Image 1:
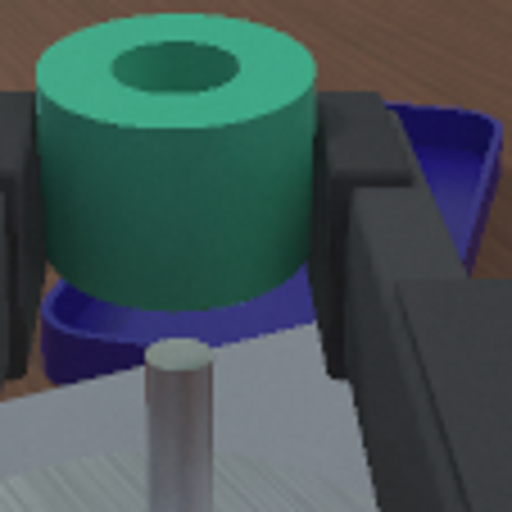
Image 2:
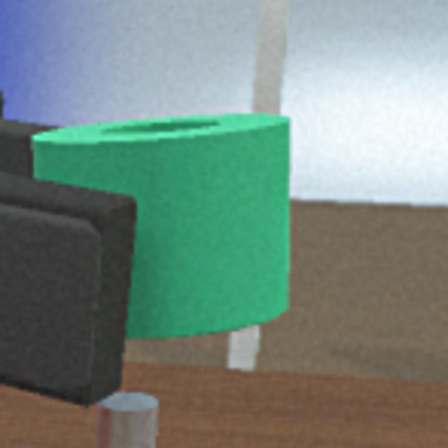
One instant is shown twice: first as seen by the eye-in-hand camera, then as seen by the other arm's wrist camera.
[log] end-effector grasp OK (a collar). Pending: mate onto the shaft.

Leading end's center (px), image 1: [177, 241]
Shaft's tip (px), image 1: [179, 354]
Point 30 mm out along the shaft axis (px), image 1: [178, 68]
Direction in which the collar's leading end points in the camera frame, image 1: [0.01, 0.90, 0.44]
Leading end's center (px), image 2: [163, 312]
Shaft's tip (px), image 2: [127, 401]
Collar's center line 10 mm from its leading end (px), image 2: [161, 217]
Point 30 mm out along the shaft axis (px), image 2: [143, 122]
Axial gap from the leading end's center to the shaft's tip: 10.6 mm
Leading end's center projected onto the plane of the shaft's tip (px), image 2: [157, 406]
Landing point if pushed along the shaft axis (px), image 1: [178, 337]

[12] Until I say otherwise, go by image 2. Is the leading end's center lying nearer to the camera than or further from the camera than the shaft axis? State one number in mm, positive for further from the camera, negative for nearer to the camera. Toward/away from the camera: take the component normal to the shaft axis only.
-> -1.6

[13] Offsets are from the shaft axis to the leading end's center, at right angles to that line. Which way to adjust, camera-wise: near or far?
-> Far.

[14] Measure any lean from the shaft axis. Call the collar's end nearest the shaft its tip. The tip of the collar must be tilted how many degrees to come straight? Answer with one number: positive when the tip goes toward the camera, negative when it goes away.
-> -3°

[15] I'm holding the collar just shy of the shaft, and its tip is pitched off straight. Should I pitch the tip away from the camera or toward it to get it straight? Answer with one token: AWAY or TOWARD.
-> AWAY
